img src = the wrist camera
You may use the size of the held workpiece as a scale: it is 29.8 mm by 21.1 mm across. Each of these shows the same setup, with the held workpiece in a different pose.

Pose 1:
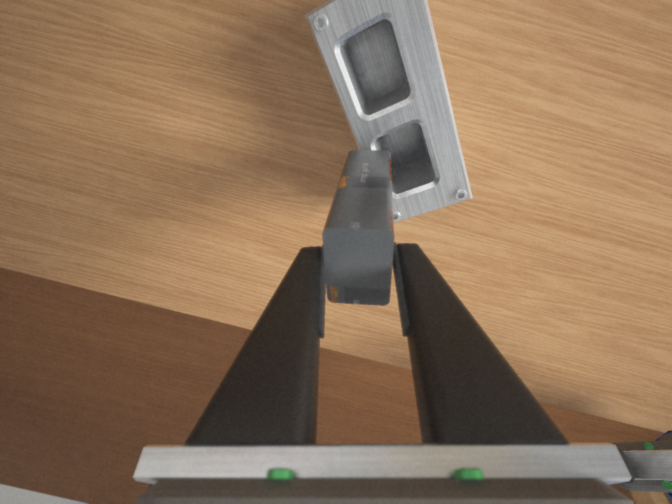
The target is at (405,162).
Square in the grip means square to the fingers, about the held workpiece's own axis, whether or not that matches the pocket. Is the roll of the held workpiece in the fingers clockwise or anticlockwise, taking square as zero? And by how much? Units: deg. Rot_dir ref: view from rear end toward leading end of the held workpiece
Clockwise, 0.7°
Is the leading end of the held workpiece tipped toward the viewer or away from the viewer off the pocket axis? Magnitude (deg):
Away, 0.5°
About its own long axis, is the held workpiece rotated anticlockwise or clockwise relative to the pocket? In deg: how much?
Clockwise, 21.8°
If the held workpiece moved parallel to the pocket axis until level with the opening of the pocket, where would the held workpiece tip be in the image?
(368,176)
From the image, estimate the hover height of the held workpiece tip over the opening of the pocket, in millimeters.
3.8 mm

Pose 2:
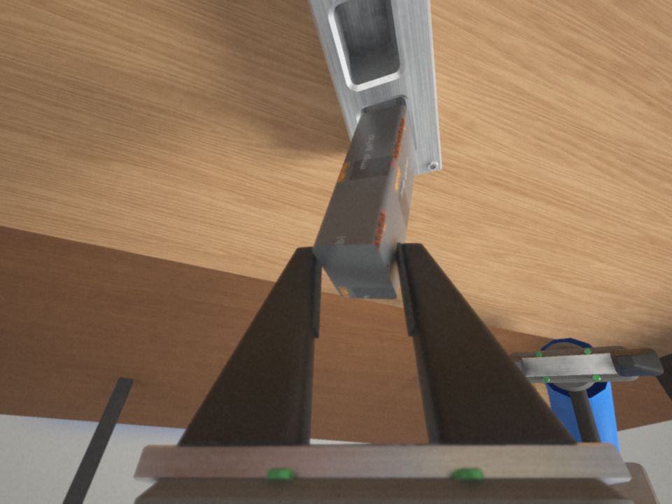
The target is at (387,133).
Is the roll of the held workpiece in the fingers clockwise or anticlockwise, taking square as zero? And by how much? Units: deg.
Anticlockwise, 17.4°
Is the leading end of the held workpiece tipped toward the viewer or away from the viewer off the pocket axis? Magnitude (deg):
Toward, 0.3°
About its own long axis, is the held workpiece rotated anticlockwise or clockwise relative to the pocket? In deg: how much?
Anticlockwise, 2.7°
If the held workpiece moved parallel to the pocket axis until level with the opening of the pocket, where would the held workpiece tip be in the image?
(385,118)
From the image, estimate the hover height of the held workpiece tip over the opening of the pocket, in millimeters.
21.0 mm

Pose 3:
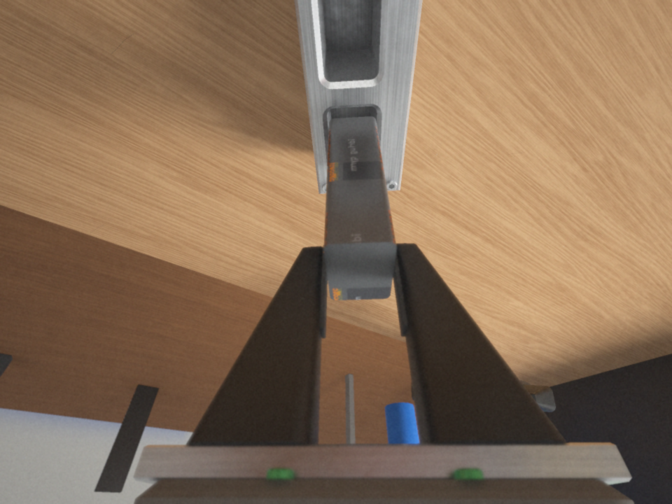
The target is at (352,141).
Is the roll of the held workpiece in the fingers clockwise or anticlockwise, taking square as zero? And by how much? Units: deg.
0.0°
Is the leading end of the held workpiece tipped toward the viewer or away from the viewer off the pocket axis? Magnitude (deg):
0.0°
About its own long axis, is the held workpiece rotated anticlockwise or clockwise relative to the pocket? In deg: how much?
0.0°
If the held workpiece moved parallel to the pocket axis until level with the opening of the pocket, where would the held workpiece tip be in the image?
(352,141)
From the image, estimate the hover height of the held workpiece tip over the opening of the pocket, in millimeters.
5.5 mm

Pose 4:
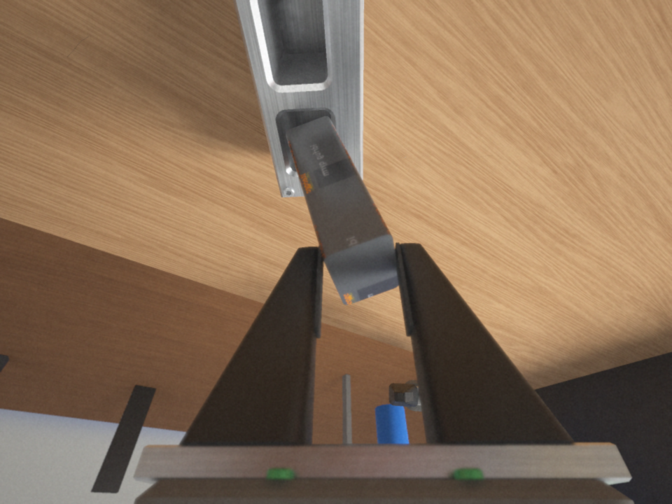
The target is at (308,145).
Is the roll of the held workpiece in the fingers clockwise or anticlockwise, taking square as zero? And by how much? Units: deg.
Anticlockwise, 10.6°
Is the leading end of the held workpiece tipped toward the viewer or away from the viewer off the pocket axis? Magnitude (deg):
Away, 2.8°
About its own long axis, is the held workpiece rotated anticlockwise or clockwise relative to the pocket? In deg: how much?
Anticlockwise, 10.6°
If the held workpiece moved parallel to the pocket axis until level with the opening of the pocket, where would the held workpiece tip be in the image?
(316,146)
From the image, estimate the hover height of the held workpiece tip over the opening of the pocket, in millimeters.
4.7 mm

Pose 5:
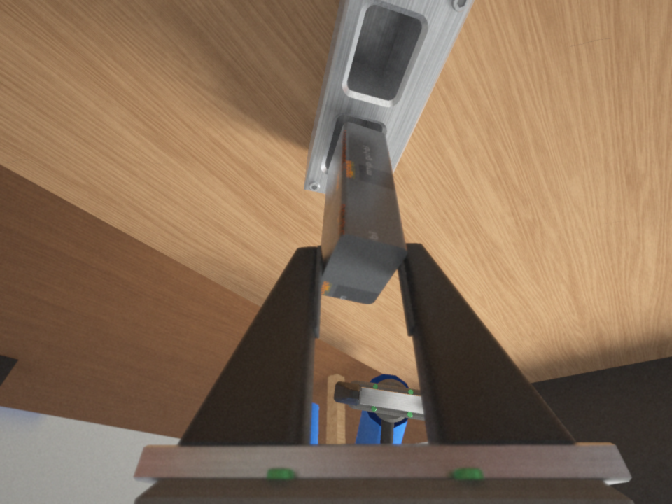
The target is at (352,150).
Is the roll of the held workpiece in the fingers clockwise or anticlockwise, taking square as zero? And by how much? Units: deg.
Clockwise, 20.7°
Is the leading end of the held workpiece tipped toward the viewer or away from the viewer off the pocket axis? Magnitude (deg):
Away, 3.9°
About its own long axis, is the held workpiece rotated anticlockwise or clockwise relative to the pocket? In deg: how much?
Clockwise, 2.7°
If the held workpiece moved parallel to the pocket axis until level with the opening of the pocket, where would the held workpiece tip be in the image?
(354,145)
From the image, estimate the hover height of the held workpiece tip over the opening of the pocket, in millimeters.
9.4 mm

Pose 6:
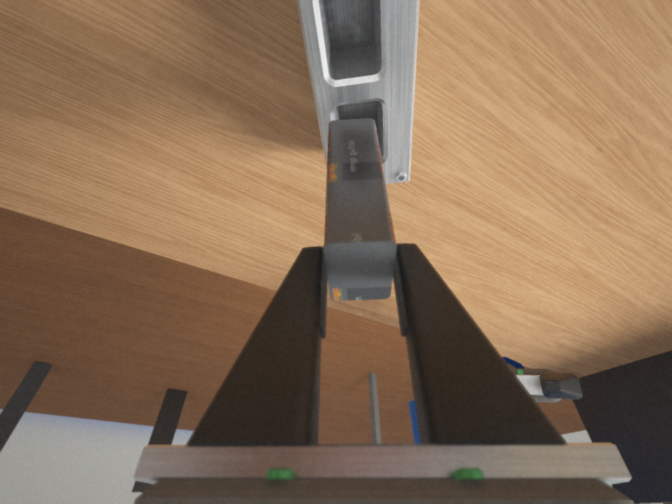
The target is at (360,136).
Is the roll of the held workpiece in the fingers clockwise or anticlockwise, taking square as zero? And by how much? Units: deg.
0.0°
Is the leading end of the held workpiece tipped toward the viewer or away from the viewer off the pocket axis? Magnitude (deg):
Away, 0.8°
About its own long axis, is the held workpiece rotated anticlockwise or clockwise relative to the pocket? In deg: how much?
Clockwise, 4.2°
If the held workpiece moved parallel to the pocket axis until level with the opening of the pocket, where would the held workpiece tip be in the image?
(351,137)
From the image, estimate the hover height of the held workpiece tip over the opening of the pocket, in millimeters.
11.7 mm

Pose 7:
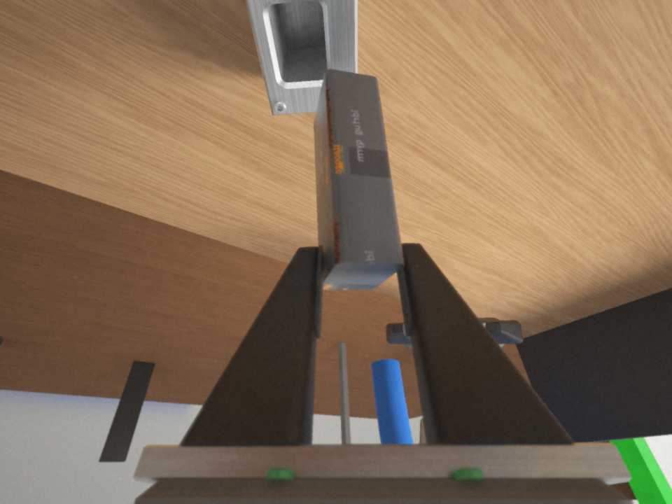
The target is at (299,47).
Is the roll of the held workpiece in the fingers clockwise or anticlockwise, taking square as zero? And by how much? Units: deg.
Clockwise, 16.5°
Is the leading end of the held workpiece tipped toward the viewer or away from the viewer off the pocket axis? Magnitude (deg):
Toward, 15.0°
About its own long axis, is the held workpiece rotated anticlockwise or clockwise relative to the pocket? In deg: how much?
Clockwise, 15.8°
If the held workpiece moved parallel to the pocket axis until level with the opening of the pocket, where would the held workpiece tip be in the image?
(340,69)
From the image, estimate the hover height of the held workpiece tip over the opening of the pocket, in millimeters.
32.0 mm

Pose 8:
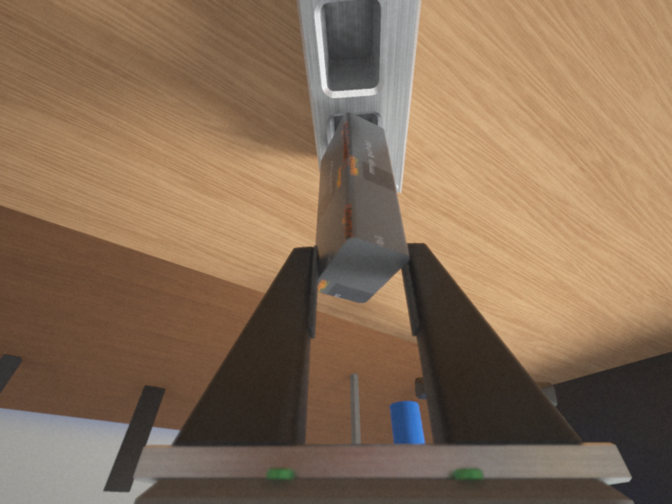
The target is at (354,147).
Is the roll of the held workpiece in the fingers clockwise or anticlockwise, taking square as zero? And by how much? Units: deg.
Clockwise, 28.7°
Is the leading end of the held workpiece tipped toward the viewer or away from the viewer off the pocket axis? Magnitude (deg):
0.0°
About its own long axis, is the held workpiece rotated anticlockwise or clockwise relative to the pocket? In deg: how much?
Clockwise, 29.6°
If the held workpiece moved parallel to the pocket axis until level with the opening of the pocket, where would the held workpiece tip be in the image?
(351,137)
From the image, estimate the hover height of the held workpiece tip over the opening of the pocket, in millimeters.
9.4 mm
